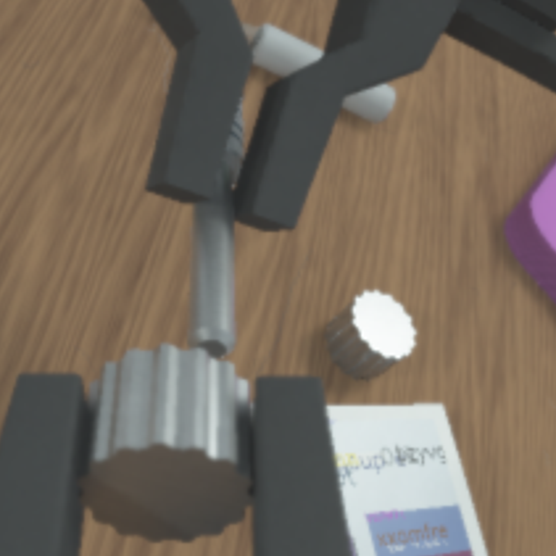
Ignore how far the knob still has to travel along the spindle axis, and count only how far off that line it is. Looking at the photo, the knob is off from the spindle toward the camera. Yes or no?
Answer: Yes
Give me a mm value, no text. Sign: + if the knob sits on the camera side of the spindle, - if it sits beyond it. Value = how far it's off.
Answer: 7
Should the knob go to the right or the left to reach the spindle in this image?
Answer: The right
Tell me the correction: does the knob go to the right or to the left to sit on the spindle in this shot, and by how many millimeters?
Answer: To the right, 5 millimeters
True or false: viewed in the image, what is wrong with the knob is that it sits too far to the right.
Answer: False
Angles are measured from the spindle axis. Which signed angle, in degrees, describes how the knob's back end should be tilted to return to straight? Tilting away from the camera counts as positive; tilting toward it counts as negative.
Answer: +3°
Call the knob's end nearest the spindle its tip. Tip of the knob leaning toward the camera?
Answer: No
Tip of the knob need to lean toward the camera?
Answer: Yes
